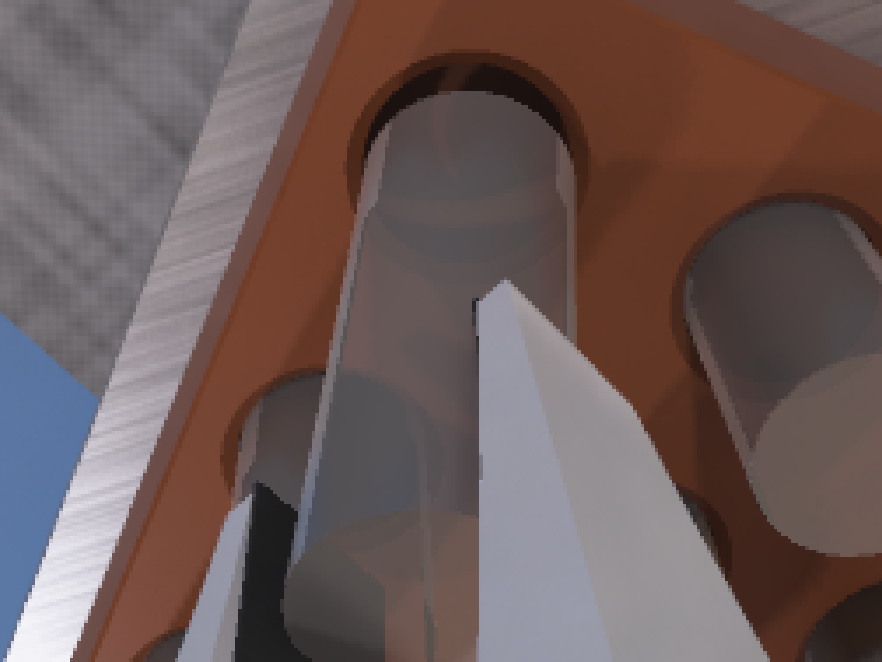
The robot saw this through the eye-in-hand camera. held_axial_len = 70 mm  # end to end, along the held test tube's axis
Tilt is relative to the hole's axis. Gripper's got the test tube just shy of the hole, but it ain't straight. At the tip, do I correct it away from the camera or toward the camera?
Away
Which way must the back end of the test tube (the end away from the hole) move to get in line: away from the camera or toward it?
Toward it
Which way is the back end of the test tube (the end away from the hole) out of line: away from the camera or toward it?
Away from the camera
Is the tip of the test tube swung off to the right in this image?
Yes.
